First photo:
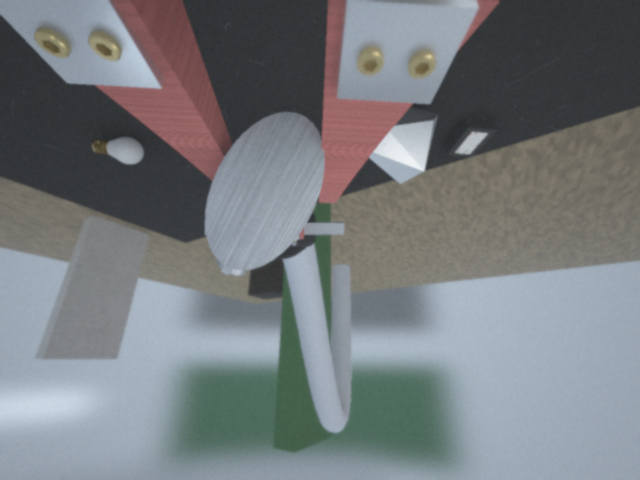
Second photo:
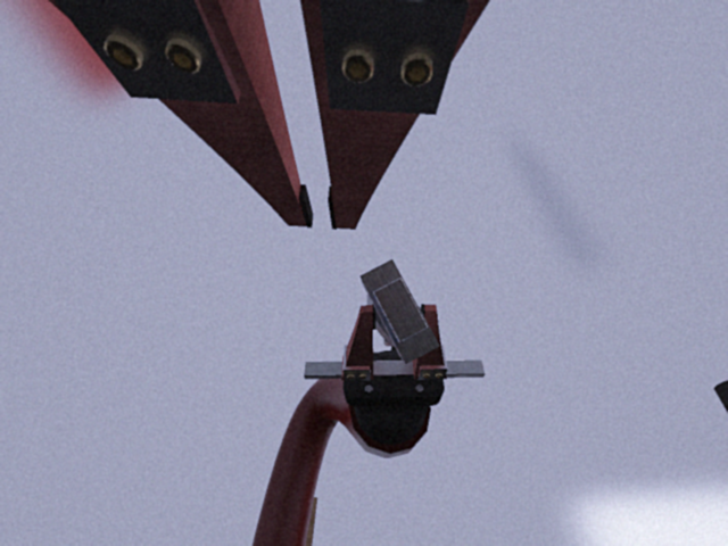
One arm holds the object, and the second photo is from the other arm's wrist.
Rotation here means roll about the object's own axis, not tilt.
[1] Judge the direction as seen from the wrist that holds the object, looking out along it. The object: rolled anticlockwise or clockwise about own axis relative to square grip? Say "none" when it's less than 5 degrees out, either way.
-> clockwise
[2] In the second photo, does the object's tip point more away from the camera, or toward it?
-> toward
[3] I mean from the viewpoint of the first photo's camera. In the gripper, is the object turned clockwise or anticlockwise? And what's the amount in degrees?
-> clockwise, 26.6 degrees
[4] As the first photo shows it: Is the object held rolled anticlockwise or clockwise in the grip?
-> clockwise
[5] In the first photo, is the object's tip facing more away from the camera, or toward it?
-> away
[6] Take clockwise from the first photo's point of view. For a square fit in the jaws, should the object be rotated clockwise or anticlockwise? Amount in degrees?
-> anticlockwise, 26.6 degrees
